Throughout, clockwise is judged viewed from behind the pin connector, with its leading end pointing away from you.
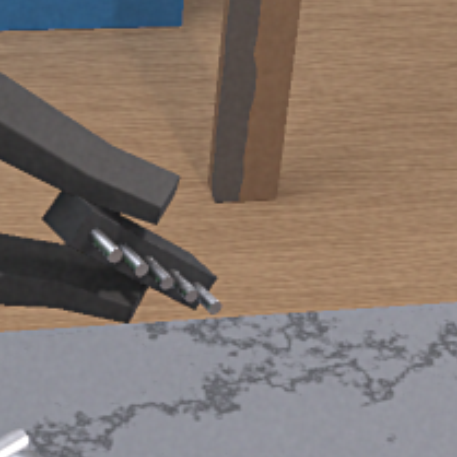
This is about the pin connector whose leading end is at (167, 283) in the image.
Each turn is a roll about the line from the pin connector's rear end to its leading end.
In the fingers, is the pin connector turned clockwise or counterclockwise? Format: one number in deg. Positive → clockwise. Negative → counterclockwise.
-24
